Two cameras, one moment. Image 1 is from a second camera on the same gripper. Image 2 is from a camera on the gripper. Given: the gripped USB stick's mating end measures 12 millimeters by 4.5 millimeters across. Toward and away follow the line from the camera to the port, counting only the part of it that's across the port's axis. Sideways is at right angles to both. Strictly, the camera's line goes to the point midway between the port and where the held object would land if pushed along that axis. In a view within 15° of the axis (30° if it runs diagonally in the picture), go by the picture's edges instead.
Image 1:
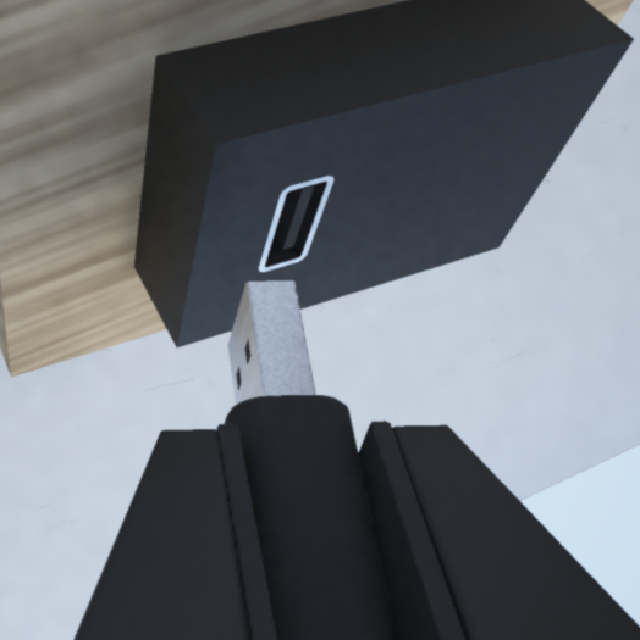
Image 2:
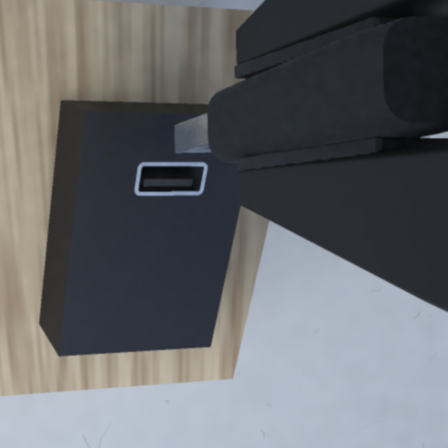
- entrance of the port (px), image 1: [294, 226]
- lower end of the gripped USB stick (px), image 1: [259, 313]
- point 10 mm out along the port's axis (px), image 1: [343, 296]
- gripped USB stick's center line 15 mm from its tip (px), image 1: [282, 459]
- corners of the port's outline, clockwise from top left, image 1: [286, 191], [328, 179], [300, 257], [263, 268]
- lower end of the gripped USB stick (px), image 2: [209, 138]
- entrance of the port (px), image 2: [171, 178]
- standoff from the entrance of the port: 9 mm
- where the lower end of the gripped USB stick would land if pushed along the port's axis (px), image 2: [181, 128]
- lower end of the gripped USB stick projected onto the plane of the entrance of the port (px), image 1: [217, 246]
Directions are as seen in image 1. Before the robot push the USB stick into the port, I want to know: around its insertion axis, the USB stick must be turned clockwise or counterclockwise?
Clockwise
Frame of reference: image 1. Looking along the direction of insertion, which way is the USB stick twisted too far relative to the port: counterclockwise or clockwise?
counterclockwise
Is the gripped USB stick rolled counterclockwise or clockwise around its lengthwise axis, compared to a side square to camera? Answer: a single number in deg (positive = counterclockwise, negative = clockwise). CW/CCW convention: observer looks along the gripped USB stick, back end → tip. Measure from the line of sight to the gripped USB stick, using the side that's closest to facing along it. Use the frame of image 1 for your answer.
-15
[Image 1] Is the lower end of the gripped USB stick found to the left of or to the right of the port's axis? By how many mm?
8 mm left
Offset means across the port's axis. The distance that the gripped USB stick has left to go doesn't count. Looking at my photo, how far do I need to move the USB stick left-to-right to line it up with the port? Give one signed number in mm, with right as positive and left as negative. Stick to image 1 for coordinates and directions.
+8 mm
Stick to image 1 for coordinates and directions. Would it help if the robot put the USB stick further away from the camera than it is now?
Yes
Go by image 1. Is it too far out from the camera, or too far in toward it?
Too far in toward the camera, 5 mm.
